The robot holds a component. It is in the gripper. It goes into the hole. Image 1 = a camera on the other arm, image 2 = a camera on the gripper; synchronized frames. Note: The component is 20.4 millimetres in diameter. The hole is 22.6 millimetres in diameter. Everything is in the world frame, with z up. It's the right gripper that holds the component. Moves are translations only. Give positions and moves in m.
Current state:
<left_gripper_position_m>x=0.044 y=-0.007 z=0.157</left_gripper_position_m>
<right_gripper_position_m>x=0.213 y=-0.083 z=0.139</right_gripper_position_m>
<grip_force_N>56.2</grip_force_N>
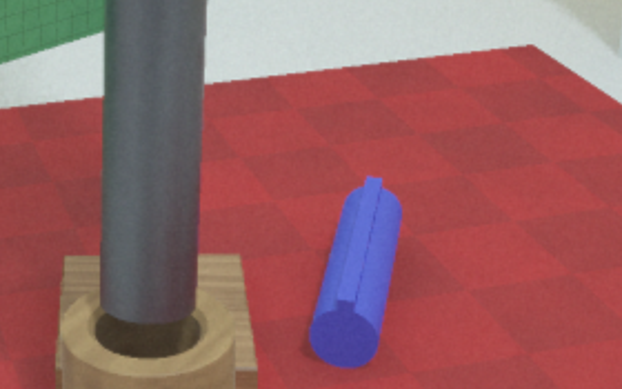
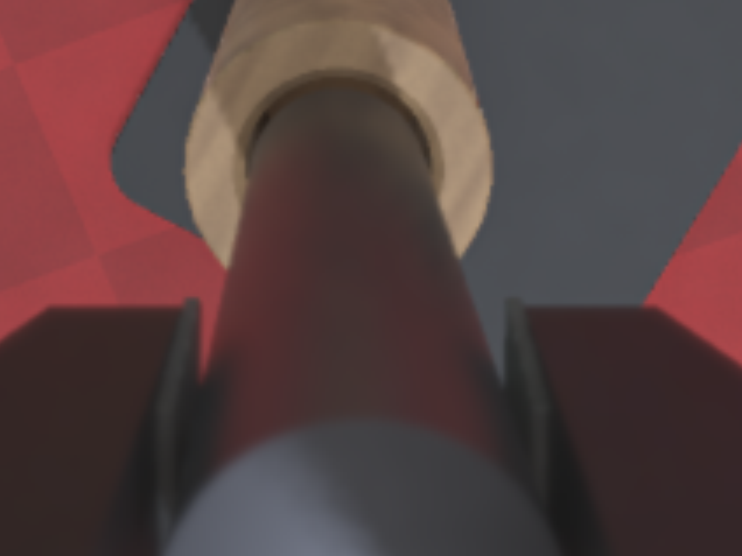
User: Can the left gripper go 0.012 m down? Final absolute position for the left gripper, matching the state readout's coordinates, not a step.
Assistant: x=0.044 y=-0.007 z=0.145
